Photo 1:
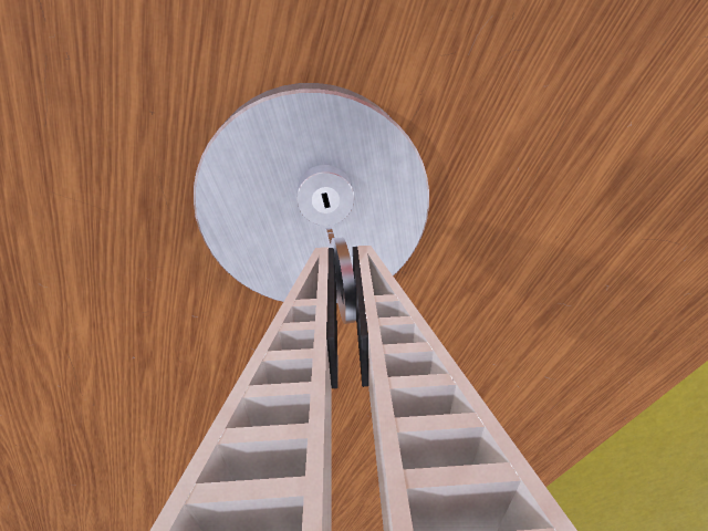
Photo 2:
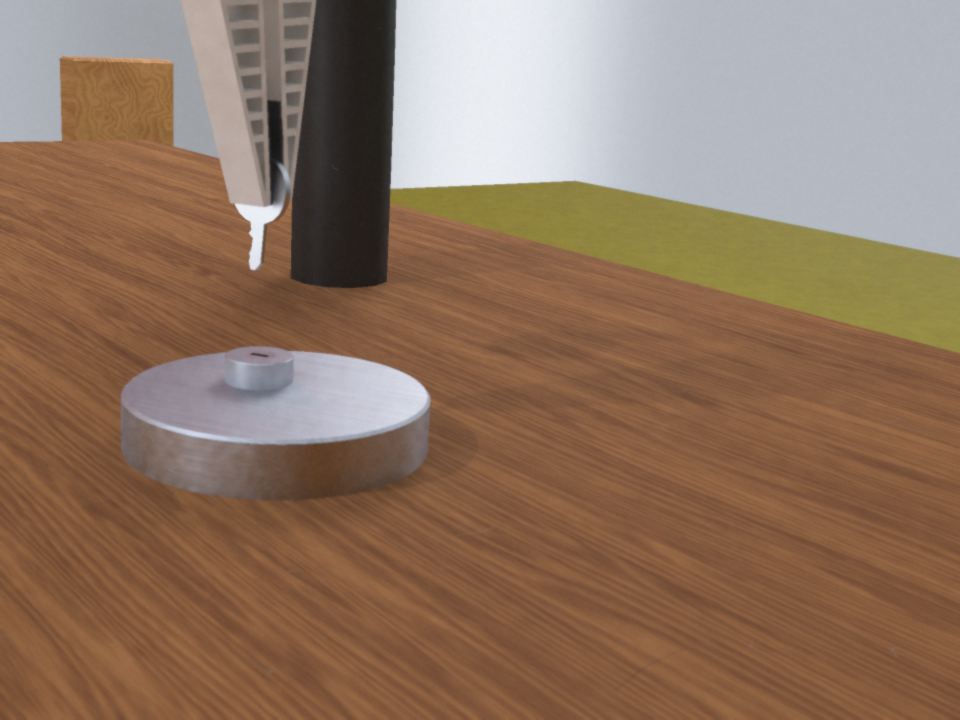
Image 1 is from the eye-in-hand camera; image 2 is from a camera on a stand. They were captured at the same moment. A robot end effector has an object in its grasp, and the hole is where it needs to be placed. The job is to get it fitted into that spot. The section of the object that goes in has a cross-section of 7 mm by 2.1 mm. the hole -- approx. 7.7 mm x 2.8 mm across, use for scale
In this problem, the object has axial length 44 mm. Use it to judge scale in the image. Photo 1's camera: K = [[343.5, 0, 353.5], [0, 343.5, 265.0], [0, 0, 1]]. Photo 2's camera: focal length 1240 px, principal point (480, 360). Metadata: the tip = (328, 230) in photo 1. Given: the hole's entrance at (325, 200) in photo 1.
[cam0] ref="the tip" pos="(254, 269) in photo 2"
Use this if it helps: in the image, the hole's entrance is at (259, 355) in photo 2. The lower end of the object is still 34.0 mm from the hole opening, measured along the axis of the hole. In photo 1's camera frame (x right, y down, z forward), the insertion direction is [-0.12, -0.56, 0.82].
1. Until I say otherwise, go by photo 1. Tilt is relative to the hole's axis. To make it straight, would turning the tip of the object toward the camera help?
No
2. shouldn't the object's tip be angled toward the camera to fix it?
no
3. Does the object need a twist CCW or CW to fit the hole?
It needs a 10° twist CCW.
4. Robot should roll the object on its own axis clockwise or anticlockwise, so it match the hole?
anticlockwise
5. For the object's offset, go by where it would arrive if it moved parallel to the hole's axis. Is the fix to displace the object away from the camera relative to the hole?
Yes
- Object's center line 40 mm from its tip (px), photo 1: (348, 299)
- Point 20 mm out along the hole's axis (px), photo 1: (328, 220)
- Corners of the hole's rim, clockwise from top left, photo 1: (320, 193), (326, 192), (330, 207), (324, 208)
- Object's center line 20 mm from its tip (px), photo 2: (258, 218)
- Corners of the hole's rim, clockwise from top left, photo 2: (249, 354), (252, 352), (269, 355), (266, 357)
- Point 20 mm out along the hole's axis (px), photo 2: (260, 305)
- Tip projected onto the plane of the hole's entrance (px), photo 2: (253, 354)
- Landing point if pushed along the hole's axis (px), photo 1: (324, 194)
